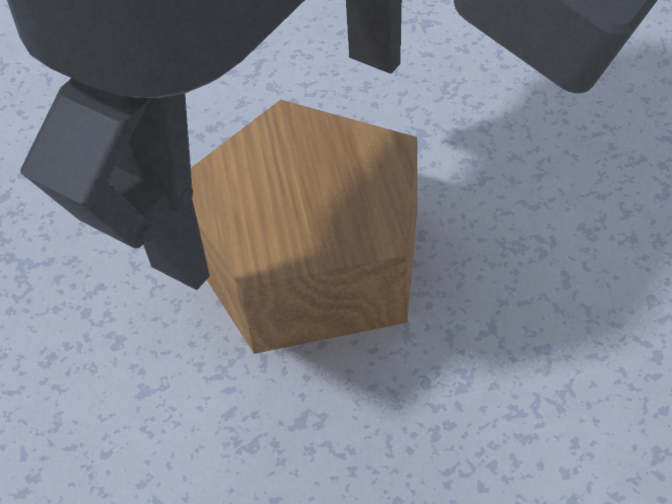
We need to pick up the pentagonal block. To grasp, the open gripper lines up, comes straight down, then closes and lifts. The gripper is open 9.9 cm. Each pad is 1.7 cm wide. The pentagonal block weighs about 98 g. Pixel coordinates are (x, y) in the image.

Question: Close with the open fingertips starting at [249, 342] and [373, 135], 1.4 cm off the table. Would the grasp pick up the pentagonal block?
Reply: Yes.
